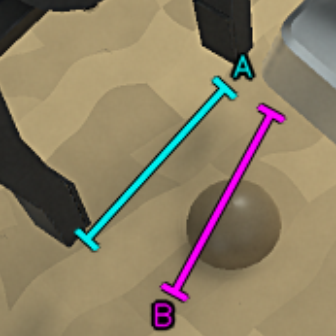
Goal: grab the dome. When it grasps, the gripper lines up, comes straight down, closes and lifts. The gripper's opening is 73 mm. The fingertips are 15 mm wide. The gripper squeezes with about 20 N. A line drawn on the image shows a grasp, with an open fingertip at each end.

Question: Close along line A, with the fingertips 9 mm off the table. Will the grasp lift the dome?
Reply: No.
